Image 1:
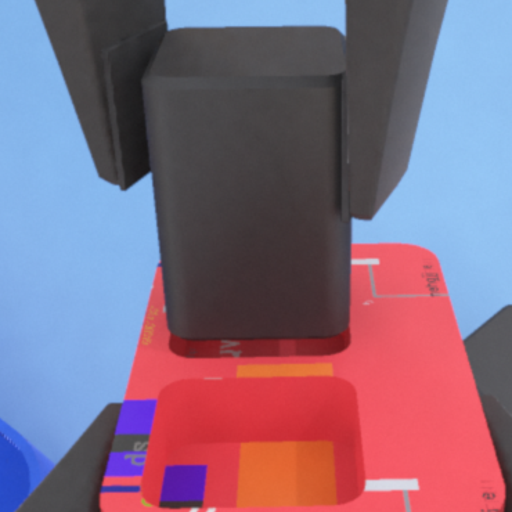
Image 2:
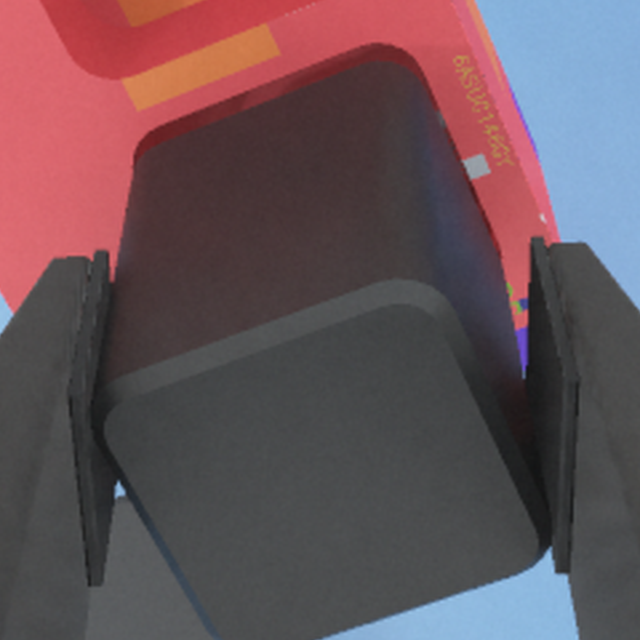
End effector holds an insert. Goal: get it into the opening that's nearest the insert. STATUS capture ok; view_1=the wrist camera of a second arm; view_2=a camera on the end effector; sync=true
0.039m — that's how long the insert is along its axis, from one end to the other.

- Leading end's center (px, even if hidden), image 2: (321, 225)
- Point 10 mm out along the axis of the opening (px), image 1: (258, 254)
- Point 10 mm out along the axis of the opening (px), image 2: (321, 268)
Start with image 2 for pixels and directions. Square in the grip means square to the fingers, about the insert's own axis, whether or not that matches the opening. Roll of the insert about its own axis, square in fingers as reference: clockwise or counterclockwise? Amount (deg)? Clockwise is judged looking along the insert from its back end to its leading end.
Counterclockwise, 22 degrees
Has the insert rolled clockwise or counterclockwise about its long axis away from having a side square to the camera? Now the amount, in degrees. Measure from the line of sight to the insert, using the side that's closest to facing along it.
Counterclockwise, 22 degrees
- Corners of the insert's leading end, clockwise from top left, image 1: (188, 263), (335, 261), (342, 338), (173, 341)
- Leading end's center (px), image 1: (260, 298)
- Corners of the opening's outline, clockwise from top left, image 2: (115, 142), (404, 28), (515, 281), (243, 380)
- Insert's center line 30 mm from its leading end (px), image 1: (253, 113)
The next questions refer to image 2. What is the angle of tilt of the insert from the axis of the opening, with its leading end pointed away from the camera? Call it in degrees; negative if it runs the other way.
0
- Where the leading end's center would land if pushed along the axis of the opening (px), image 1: (260, 310)
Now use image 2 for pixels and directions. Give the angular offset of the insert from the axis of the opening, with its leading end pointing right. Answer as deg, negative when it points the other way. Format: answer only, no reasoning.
0
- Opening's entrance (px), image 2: (319, 213)
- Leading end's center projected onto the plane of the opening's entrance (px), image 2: (320, 213)
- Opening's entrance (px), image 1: (261, 310)
